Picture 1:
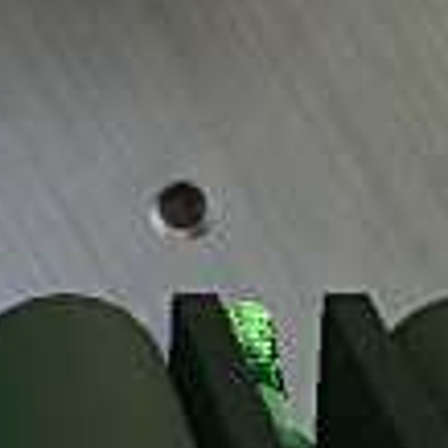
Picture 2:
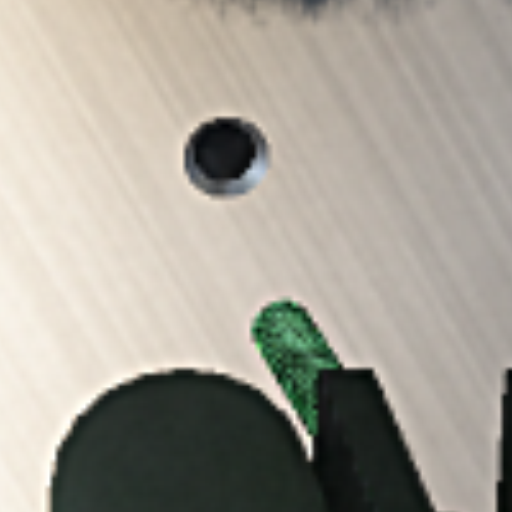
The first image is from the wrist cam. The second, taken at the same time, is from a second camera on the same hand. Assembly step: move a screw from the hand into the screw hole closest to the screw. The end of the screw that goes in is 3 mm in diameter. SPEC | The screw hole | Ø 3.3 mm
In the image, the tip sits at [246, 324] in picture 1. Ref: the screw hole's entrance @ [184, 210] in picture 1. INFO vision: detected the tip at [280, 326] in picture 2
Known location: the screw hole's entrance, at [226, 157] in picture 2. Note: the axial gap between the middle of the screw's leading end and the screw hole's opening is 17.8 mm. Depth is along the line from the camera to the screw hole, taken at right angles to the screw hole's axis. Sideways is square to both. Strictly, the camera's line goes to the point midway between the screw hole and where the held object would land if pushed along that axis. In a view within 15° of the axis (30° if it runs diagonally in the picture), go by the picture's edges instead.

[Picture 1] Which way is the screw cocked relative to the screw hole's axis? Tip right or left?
right
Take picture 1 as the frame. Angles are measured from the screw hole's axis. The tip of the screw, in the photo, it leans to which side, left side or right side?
right
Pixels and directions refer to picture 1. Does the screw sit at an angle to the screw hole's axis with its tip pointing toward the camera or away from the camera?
away
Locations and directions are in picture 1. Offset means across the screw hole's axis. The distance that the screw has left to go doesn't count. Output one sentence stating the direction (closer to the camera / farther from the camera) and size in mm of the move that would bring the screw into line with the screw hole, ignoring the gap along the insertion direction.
Move it 1 mm farther from the camera.
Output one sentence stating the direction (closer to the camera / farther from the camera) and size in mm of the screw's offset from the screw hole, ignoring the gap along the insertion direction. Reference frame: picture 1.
The screw is 1 mm closer to the camera.
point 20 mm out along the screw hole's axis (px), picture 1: [249, 356]
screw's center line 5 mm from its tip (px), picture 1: [252, 358]
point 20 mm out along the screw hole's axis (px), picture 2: [294, 329]
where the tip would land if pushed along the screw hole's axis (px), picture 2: [221, 174]
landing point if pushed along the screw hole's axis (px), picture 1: [188, 197]
